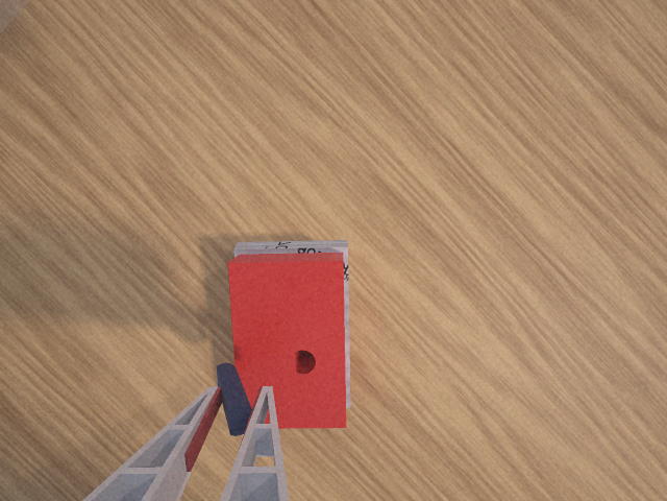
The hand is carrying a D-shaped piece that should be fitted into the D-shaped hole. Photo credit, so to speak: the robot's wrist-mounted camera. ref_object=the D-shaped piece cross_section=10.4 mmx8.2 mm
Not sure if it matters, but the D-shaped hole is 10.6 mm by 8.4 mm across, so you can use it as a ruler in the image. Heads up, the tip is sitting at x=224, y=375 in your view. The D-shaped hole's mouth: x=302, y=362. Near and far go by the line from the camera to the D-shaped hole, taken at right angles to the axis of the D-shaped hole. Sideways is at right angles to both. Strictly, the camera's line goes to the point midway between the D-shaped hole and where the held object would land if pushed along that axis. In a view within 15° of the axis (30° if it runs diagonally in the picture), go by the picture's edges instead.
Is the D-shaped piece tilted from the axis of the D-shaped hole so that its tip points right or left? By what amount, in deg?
Left, 21 degrees

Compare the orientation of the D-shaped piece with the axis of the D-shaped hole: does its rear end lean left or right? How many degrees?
Right, 21 degrees

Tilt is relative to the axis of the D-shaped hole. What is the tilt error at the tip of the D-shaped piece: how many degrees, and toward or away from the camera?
10° away from the camera

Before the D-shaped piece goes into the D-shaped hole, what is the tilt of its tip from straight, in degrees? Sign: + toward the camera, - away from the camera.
-10°

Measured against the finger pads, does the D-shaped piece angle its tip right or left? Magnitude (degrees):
Left, 23 degrees

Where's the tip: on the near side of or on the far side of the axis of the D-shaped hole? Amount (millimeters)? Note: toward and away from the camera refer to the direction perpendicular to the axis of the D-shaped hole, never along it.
Far side, 14.9 mm

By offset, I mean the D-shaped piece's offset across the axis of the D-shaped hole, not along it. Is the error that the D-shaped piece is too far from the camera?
Yes
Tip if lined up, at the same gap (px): x=301, y=368
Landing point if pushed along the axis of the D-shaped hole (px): x=228, y=368
